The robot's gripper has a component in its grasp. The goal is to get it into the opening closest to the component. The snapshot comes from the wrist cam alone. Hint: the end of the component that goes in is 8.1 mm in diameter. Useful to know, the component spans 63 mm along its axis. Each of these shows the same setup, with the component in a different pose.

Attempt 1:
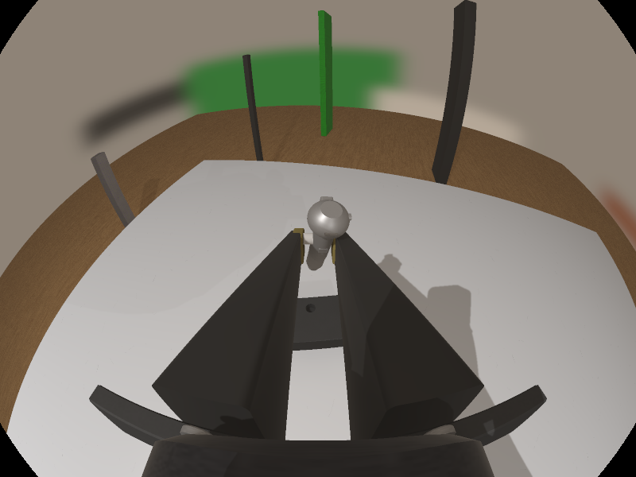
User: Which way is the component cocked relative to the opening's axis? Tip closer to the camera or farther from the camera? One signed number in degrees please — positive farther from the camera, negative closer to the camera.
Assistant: 14.9
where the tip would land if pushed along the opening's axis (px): (316, 308)
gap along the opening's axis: 62.3 mm

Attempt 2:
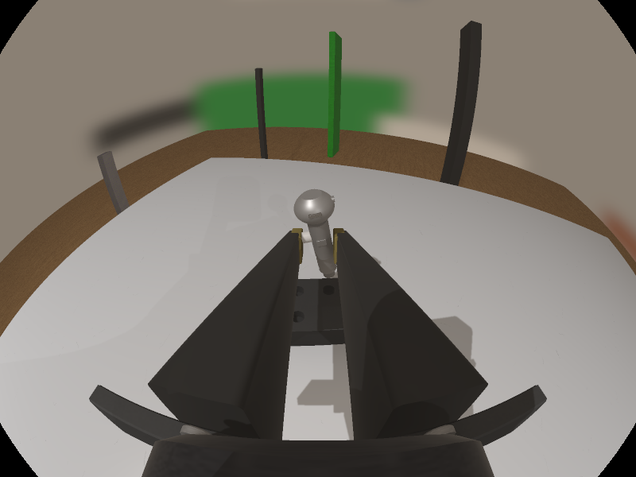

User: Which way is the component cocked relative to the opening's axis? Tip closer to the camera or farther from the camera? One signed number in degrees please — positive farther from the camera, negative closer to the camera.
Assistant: 4.7
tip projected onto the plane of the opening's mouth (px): (328, 287)
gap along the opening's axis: 14.7 mm

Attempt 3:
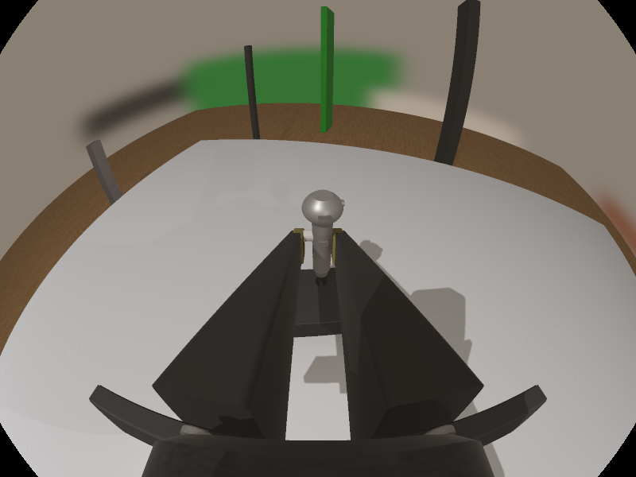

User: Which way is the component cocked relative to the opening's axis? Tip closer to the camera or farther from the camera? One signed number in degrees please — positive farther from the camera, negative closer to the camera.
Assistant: 0.0
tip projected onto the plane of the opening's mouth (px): (321, 281)
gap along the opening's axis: 9.4 mm

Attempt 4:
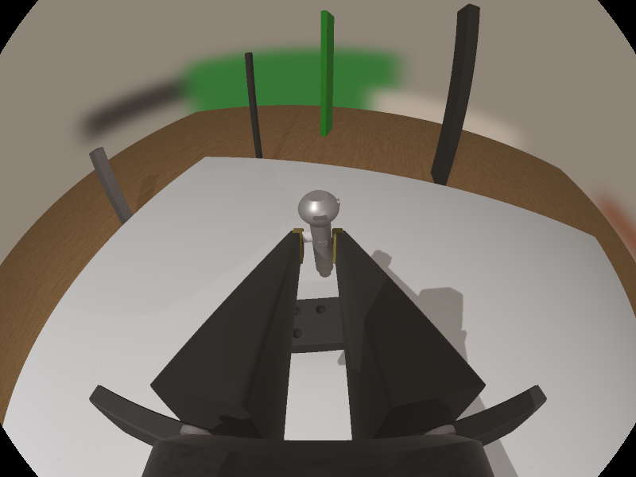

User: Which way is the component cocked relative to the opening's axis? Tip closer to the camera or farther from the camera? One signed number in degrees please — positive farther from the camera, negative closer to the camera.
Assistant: 0.4
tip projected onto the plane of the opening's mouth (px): (323, 312)
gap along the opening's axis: 58.3 mm

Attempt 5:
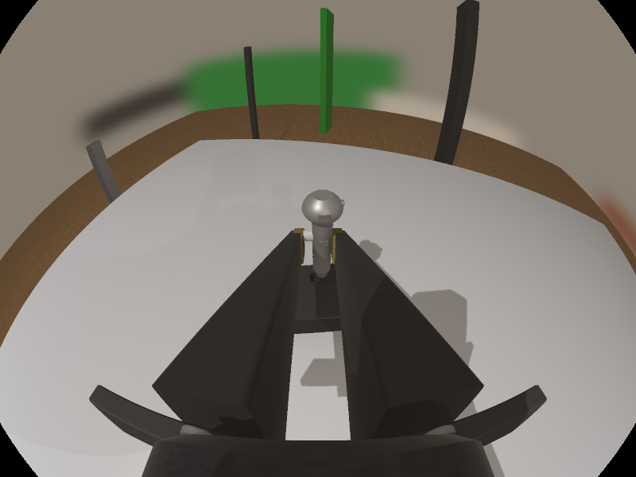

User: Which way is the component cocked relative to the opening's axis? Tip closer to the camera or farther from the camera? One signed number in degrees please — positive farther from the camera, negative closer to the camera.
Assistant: 0.0
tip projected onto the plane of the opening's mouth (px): (321, 278)
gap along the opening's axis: 6.1 mm
